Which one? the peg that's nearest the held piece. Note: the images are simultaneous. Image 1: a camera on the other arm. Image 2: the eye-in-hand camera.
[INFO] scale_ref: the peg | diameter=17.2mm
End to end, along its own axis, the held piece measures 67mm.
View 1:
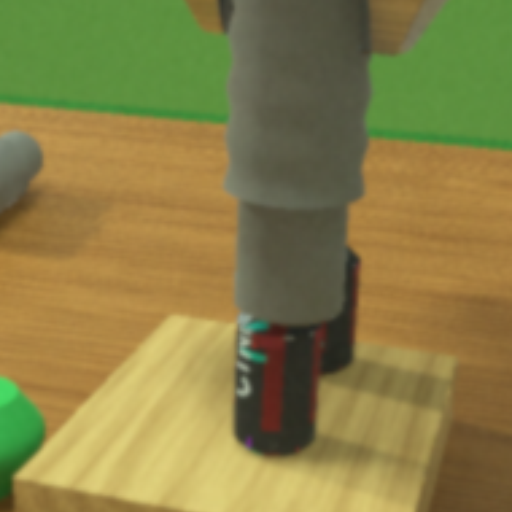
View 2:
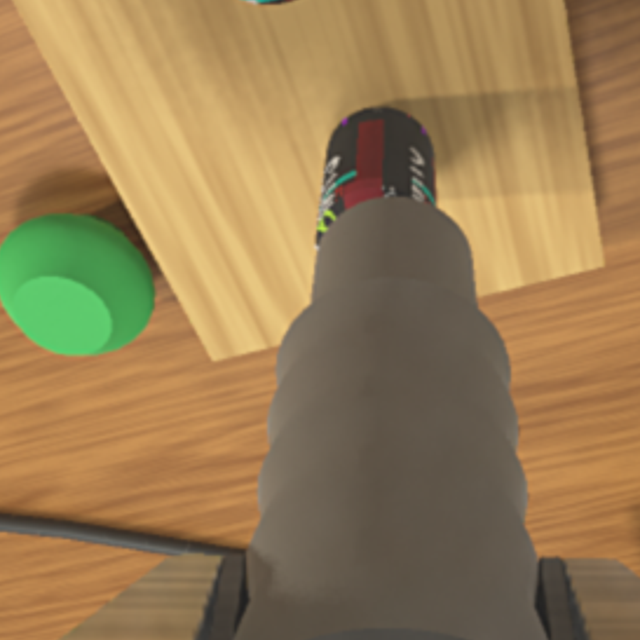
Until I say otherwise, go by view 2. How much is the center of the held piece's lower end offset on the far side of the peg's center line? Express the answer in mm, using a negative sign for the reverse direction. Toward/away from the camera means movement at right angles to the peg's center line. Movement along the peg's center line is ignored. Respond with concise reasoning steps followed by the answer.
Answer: View 2: leading end at (394, 267), peg at (377, 252)
View 1: leading end at (288, 304), peg at (280, 310)
Let g be the gap along the axis, d the offset away from view 2's camera, and s the offset to the right in view 2
s ≈ 2.3 mm
In view 2 it looks 1.9 mm out along the axis: 0.53 g + 0.85 d - 0.01 s = 1.9
In view 1 it looks 1.3 mm out along the axis: 0.93 g - 0.32 d - 0.19 s = 1.3
Solving: g = 2.2 mm, d = 0.9 mm
Final answer: 0.9

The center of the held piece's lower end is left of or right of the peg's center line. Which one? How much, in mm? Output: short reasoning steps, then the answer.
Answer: Leading end at (394, 267), peg at (377, 252)
Gap along the axis ≈ 2.2 mm
Pushed straight on, it lands at (394, 258)
Its miss has a component of 17.0 px right
Scale that way ≈ 7.32 px/mm
Offset = 17.0 / 7.32 = 2.3 mm
Final answer: 2.3 mm right

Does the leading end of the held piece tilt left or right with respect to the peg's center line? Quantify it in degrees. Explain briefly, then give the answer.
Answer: Leading end at (394, 267)
50 mm back along its center line: (392, 555)
If it were straight, that would be at (392, 555)
The difference has a component of 0.0 px right
At about 10.45 px/mm, that's 0.0 / 10.45 = 0.0 mm
Its rear end leans asin(0.0 / 50) = 0° that way
Final answer: 0°

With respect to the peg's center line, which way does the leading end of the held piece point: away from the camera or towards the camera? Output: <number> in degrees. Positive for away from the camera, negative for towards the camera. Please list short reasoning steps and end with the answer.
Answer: If it were straight, the held piece would be seen about 33° from end-on
It's seen about 33° from end-on
Its rear end leans 33 - 33 = 0°
Final answer: 0
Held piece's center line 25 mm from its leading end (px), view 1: (294, 182)
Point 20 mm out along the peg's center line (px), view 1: (284, 215)
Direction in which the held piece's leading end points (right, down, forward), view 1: [-0.03, 0.96, 0.29]
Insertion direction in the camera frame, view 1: [-0.03, 0.96, 0.29]
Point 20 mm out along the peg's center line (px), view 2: (374, 341)
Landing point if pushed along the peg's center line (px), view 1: (287, 315)
